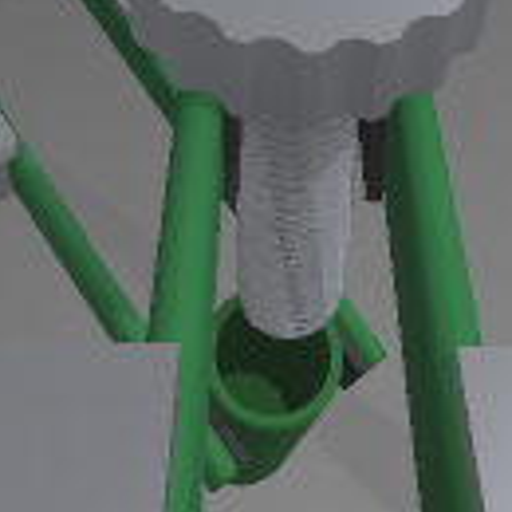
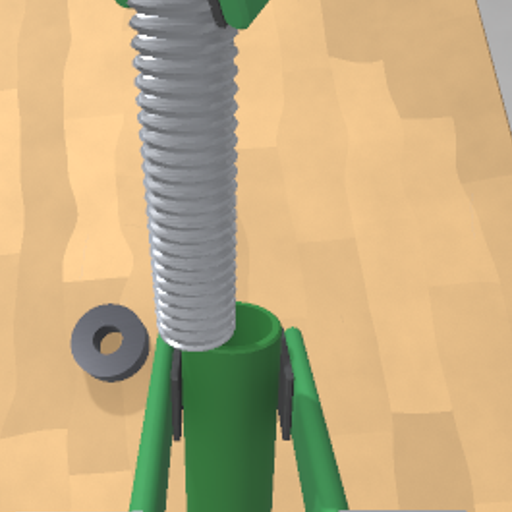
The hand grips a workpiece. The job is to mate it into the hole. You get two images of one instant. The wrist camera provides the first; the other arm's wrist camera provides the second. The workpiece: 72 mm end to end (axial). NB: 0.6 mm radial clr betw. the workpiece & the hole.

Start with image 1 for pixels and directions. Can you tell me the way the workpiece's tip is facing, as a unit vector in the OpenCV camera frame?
[-0.01, 0.63, 0.78]
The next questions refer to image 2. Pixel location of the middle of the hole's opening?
(231,324)
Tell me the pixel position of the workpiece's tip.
(196,327)
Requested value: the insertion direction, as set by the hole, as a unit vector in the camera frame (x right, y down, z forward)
[0.00, 0.88, 0.48]
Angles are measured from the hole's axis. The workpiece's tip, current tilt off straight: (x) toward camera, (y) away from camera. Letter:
y
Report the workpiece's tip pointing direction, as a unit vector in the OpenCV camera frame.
[0.01, 0.79, 0.62]
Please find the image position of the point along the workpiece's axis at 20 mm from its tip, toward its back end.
(191,209)
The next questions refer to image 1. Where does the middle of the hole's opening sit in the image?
(273,354)
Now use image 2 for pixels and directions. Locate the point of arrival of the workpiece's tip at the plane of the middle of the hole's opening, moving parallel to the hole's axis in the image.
(196,339)
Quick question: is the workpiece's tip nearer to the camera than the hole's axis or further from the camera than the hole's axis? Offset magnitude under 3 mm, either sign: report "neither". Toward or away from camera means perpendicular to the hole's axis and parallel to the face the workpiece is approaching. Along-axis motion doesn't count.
nearer
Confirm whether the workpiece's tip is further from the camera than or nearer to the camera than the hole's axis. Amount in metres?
0.0044 m nearer
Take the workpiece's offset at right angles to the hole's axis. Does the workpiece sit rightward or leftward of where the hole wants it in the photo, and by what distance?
Leftward, 5.3 mm
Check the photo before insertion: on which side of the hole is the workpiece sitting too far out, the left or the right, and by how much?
The left, 5.3 mm
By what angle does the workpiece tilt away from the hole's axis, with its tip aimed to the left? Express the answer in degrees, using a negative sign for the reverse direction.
-1
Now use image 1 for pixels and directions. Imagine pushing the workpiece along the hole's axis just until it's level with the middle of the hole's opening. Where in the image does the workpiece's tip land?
(287,294)
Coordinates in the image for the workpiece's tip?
(289,290)
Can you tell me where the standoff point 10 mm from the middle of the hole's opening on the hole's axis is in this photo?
(282,333)
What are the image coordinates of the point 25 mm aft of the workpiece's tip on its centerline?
(294,188)
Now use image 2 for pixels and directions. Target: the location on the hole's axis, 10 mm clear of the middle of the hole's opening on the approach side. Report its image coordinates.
(231,266)
